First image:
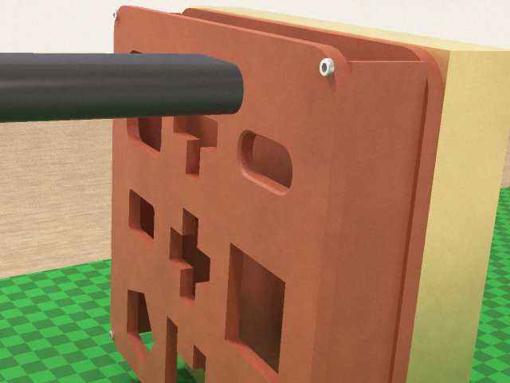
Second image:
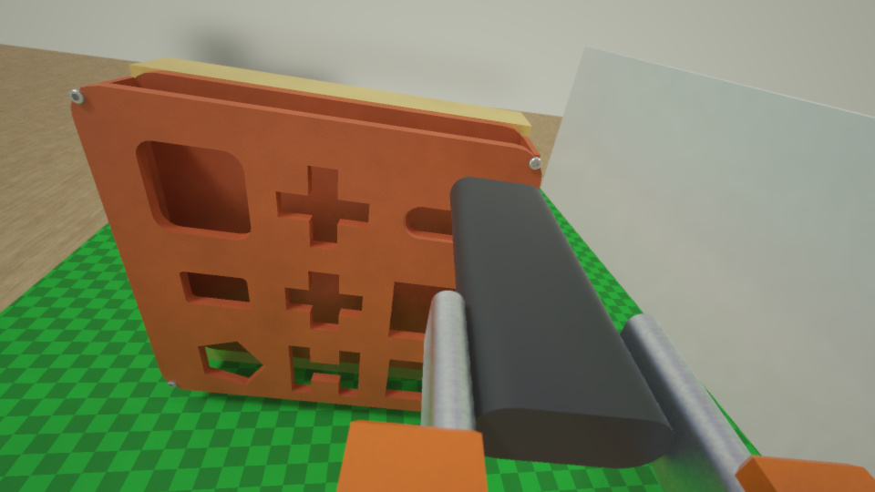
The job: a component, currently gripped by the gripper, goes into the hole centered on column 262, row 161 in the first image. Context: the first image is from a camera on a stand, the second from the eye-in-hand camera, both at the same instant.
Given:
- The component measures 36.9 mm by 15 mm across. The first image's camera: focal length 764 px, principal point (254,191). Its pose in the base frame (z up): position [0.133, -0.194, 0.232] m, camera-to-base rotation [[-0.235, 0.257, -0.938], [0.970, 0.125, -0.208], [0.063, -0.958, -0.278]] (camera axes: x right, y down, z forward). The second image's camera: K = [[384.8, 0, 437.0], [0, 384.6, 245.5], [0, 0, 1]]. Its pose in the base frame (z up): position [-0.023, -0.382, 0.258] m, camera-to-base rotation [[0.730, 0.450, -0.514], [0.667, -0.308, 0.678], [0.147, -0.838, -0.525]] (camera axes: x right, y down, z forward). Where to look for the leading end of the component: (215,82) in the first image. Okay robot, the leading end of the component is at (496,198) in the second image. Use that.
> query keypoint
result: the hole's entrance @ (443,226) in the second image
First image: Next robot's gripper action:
Shift the component 26 mm down in the image and 22 mm away from the camera. Then push it straight in.

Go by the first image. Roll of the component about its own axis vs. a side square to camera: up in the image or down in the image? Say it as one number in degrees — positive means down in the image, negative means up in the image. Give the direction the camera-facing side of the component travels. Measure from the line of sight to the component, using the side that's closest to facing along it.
9.2
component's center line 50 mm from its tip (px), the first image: (52,85)
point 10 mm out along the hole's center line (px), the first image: (237,163)
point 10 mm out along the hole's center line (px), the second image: (443,236)
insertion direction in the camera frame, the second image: [0.00, -0.53, 0.85]
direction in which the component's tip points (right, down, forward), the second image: [0.00, -0.53, 0.85]
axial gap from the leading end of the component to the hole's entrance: 28 mm
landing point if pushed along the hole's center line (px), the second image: (488,172)
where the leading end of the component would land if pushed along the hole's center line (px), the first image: (293,81)
